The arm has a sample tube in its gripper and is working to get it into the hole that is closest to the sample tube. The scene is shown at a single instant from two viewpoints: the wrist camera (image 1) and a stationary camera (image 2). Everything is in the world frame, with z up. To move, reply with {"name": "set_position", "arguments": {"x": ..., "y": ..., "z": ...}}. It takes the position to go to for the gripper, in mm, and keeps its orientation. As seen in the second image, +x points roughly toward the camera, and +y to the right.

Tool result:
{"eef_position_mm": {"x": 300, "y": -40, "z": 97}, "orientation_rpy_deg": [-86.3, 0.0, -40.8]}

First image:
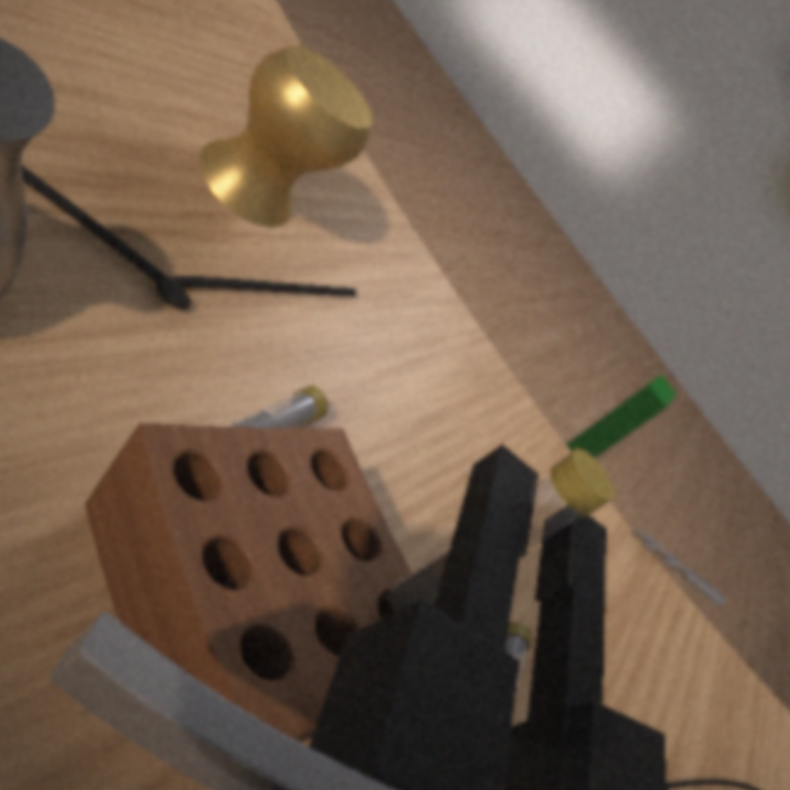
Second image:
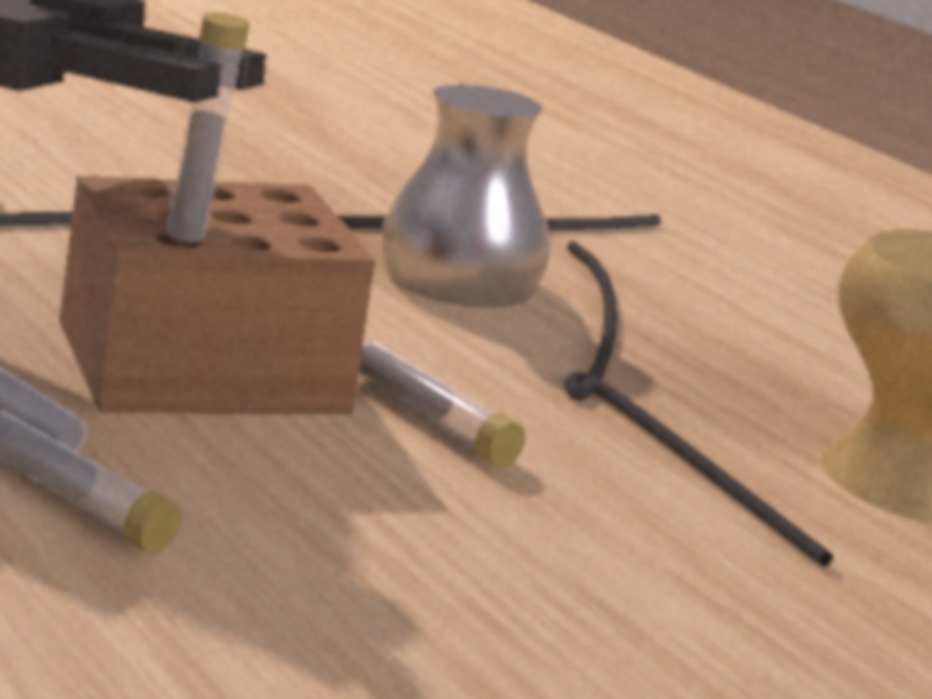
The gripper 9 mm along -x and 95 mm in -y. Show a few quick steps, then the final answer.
Now at {"x": 300, "y": -40, "z": 97}
Move by {"x": -9, "y": -95, "z": 0}
x: 300 - 9 = 291
y: -40 - 95 = -135
z: 97 + 0 = 97
Final answer: {"name": "set_position", "arguments": {"x": 291, "y": -135, "z": 97}}
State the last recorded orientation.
[-86.3, 0.0, -40.8]
